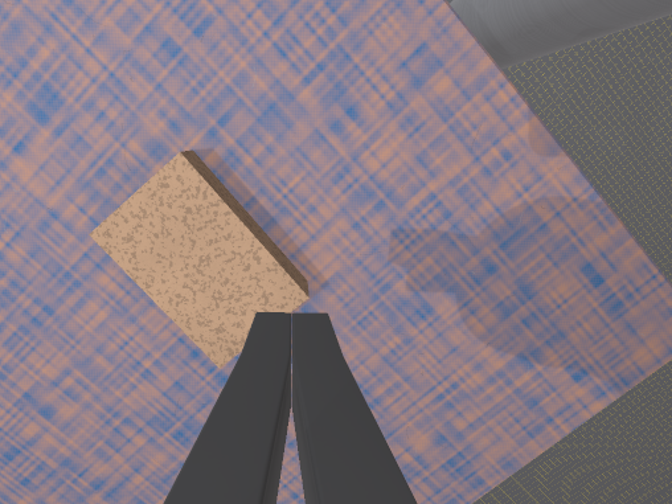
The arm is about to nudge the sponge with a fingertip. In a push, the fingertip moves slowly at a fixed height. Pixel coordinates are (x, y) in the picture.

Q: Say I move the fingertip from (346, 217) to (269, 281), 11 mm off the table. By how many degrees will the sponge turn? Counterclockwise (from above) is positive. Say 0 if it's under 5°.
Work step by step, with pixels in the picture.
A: In the picture, it goes mostly left.
The center of mass is at (206, 259).
The push's line passes below the center of mass.
Pushing left, below the center of mass, turns it clockwise.
Answer: -22
